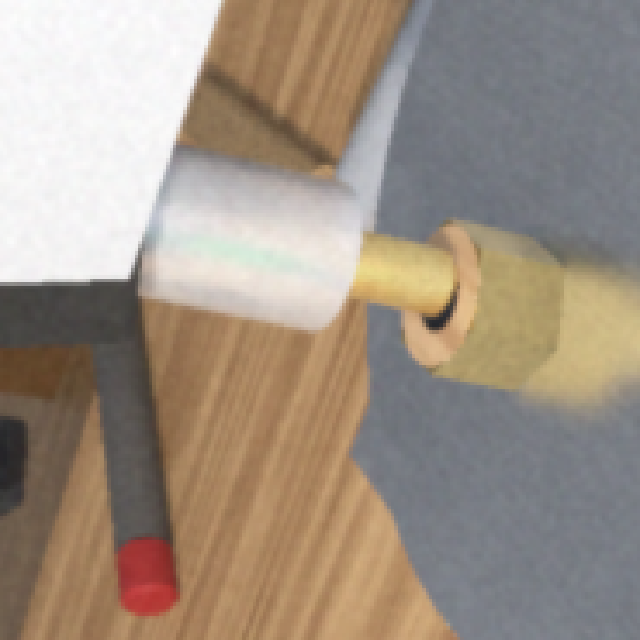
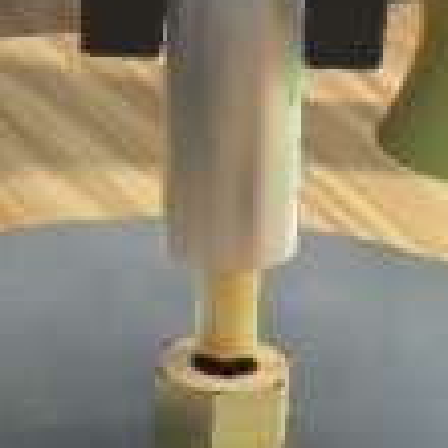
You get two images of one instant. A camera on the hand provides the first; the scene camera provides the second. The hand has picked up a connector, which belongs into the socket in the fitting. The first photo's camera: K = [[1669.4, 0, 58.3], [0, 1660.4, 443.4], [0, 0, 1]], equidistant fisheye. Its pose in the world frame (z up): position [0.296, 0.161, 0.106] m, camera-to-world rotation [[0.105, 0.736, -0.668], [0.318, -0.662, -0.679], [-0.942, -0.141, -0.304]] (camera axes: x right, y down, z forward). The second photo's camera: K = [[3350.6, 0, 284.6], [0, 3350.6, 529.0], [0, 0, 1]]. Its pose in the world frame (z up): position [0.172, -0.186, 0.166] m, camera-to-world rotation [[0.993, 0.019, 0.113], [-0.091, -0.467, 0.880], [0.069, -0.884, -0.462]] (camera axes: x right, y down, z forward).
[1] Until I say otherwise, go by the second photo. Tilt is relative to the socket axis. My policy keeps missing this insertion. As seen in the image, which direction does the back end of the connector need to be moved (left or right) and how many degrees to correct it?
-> Right, 2.0 degrees

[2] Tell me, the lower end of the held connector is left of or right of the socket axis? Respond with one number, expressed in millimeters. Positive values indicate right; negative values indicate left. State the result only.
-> +0.1

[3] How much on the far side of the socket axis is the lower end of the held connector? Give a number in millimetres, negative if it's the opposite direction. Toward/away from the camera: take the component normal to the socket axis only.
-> +1.5
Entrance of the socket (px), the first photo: [439, 295]
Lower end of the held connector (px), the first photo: [446, 284]
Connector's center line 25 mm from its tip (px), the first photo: [160, 219]
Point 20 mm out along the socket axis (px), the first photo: [218, 250]
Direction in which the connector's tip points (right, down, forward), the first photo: [0.95, 0.16, 0.28]
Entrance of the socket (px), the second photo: [223, 363]
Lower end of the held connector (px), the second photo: [225, 355]
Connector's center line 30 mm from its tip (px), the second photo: [234, 42]
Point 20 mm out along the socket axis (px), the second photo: [237, 157]
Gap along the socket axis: 0.2 mm
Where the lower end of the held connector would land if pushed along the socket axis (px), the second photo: [225, 357]
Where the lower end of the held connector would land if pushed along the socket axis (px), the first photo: [448, 284]
